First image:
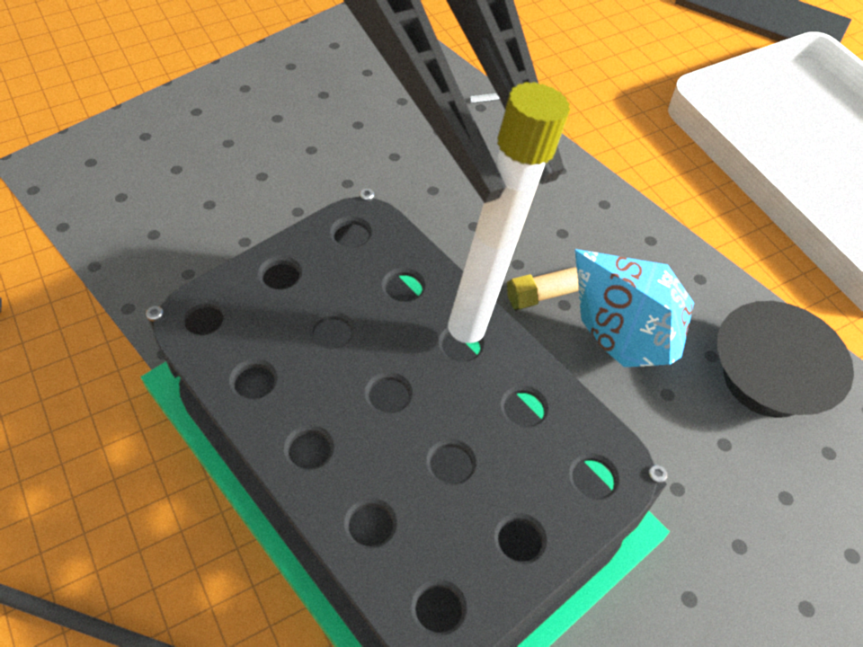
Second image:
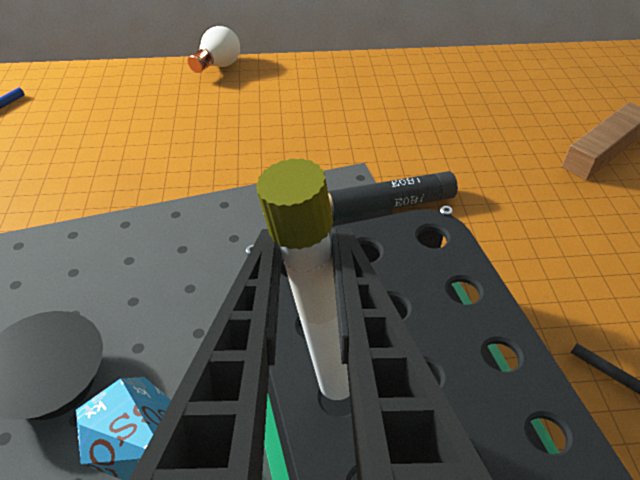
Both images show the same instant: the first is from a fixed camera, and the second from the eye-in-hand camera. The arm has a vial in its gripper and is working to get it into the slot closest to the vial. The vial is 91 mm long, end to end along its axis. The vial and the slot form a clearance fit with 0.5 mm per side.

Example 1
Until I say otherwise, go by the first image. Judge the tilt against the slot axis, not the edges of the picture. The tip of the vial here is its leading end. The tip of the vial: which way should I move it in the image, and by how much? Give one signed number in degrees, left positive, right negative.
-6.7°
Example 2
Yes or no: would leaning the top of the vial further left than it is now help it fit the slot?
yes
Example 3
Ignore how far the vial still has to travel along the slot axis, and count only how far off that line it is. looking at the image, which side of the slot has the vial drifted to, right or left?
right
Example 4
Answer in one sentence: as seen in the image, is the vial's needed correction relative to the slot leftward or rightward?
Its needed correction is leftward.
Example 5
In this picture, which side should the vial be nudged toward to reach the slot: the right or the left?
It should be nudged toward the left.
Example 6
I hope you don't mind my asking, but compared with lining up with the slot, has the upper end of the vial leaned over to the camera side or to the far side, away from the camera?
Far side
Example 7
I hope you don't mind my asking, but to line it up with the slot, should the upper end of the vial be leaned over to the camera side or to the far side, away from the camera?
Camera side
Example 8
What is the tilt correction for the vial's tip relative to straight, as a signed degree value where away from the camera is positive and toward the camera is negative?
+5.0°
